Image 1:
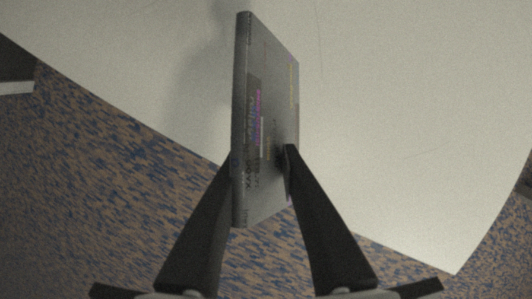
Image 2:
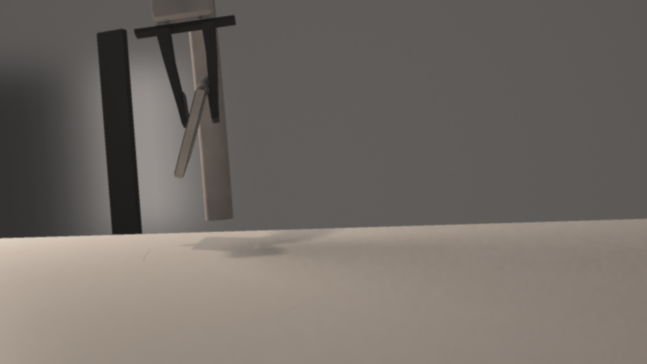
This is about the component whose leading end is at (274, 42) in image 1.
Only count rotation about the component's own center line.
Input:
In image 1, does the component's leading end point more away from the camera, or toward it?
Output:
away
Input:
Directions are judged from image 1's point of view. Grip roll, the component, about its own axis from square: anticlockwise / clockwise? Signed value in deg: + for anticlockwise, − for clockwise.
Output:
24
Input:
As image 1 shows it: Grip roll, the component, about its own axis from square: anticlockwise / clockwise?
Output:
anticlockwise
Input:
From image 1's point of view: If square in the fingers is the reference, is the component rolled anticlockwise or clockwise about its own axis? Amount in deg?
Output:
anticlockwise, 24°
